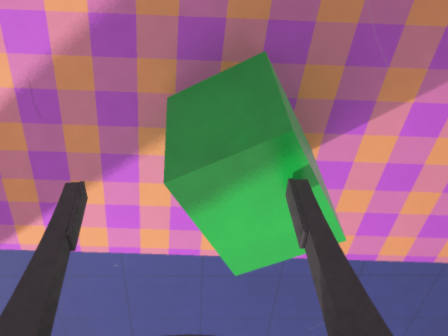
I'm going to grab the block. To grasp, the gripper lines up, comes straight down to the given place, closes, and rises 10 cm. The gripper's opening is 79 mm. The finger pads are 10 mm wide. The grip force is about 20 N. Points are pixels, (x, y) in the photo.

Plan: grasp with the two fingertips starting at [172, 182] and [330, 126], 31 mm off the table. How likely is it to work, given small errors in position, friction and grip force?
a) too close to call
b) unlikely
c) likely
c
